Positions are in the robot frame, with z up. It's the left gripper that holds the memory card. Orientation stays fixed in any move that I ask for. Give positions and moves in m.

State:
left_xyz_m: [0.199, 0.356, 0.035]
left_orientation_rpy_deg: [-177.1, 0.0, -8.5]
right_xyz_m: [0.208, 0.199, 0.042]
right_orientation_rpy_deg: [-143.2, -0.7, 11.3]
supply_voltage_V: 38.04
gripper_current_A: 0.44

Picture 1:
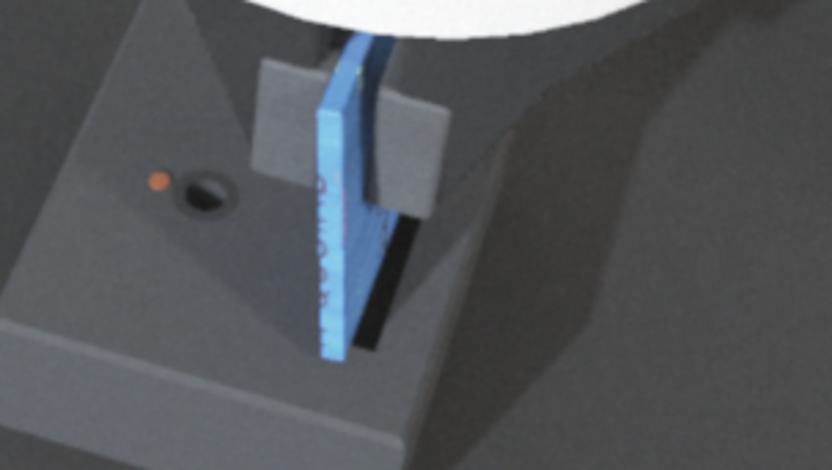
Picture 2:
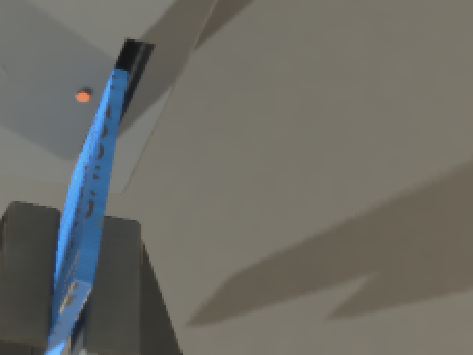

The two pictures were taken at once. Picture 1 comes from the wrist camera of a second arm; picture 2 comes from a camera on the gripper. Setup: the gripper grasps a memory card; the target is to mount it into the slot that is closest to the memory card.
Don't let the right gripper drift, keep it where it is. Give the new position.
[0.208, 0.199, 0.042]

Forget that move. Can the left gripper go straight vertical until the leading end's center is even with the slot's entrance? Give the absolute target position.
[0.199, 0.356, 0.034]
